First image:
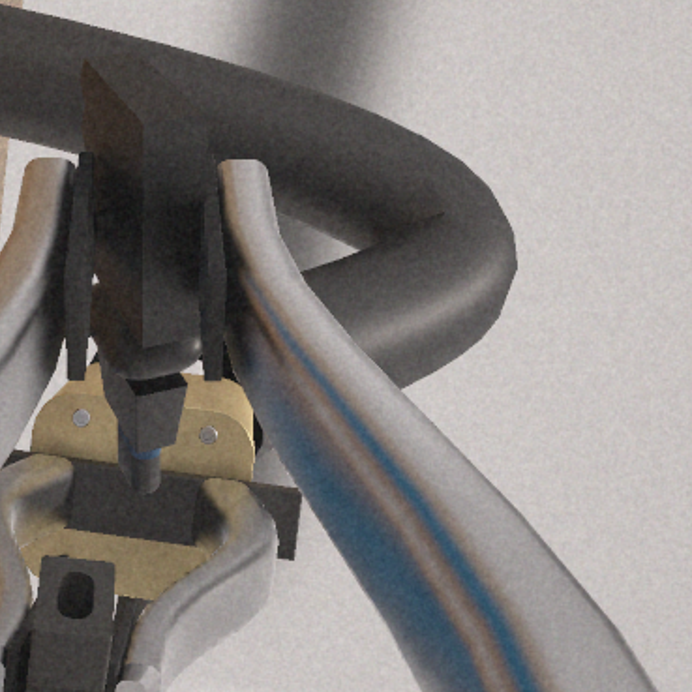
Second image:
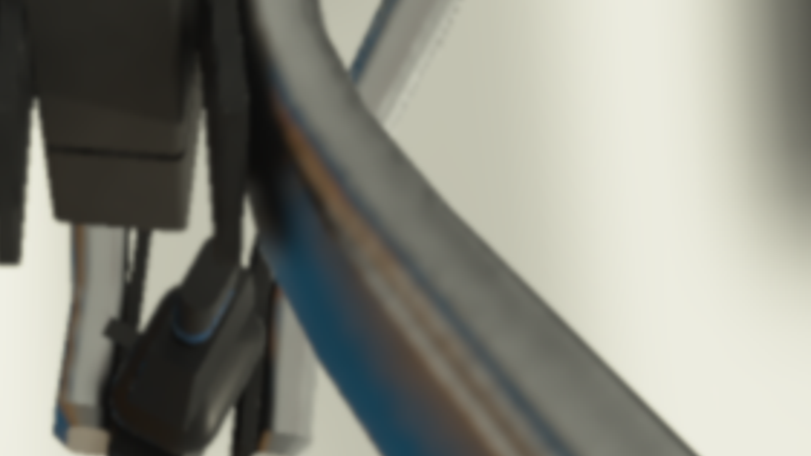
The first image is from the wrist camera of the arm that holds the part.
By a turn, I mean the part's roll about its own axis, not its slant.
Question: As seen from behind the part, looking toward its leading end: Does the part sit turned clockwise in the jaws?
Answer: No
